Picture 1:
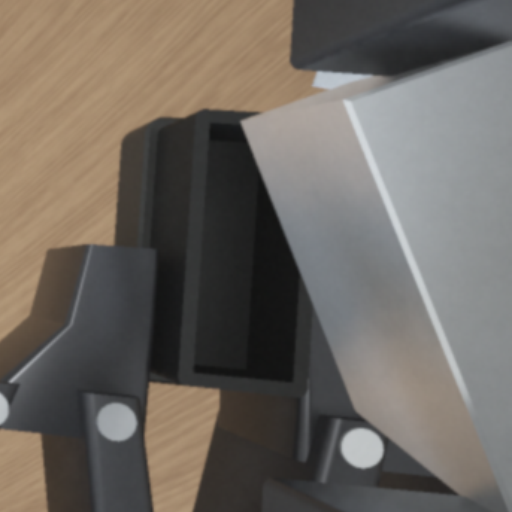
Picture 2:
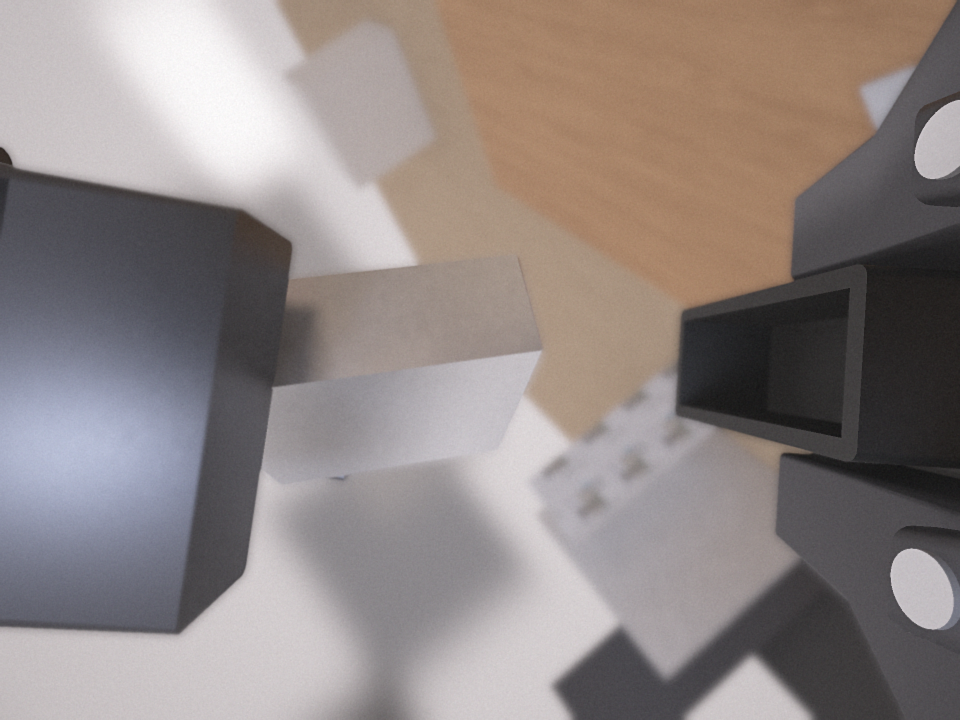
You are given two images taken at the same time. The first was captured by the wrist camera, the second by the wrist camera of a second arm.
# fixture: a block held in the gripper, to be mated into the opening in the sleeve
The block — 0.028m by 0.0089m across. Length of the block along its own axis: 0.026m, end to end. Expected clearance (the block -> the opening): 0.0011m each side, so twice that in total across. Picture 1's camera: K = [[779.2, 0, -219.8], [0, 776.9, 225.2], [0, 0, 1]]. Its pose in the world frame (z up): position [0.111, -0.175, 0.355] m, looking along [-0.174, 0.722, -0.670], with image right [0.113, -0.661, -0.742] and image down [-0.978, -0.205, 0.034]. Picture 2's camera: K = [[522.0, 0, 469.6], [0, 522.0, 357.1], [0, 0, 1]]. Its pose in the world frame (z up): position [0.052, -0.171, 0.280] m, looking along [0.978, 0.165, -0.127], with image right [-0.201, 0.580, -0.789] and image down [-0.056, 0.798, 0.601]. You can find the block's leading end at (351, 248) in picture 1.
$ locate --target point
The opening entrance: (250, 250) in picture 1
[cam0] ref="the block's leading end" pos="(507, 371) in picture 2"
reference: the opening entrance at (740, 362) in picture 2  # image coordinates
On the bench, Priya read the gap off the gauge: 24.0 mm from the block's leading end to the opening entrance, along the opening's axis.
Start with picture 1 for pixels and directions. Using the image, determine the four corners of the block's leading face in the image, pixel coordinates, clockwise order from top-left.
(239, 121), (349, 82), (470, 383), (354, 410)

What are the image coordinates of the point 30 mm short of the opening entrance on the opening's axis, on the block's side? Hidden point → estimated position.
(430, 245)

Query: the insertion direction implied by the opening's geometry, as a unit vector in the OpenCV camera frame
[0.11, 0.05, 0.99]

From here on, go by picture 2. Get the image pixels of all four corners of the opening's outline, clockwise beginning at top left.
(684, 320), (850, 287), (841, 437), (679, 405)

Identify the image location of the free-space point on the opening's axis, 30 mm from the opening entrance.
(450, 343)

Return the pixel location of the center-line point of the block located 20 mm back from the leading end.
(308, 399)

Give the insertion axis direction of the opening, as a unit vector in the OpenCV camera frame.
[1.00, 0.07, 0.00]

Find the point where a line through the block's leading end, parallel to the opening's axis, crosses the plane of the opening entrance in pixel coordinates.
(741, 386)

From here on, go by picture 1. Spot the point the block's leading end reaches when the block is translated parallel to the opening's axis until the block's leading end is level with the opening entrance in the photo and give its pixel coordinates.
(228, 252)

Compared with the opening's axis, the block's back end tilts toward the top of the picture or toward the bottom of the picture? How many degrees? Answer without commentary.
down, 7°

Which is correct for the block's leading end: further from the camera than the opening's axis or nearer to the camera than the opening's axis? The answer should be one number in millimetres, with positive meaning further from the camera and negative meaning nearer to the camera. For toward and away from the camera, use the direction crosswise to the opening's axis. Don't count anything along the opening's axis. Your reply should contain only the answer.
-2.5

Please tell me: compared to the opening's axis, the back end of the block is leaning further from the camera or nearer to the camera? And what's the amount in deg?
nearer, 13°

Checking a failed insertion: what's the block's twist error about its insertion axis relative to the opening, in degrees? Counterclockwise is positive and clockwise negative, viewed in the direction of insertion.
25°

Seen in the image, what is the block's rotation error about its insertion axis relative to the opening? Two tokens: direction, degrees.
anticlockwise 25

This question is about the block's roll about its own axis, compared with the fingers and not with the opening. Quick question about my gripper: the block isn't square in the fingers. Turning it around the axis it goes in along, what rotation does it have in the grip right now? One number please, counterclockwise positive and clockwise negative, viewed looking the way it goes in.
24°

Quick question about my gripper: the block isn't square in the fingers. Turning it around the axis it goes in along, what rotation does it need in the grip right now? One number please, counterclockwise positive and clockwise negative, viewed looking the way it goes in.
-24°

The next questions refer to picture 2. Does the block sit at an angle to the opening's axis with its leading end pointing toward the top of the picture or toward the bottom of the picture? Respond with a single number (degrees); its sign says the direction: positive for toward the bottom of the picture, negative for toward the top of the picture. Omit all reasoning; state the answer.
-11

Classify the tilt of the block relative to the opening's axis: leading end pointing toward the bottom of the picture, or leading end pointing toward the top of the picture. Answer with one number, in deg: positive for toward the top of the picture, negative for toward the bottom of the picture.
+11

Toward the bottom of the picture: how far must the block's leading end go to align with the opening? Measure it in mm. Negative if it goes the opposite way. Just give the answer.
-2.5

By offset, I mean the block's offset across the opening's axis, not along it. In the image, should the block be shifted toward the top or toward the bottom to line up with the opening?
Toward the top
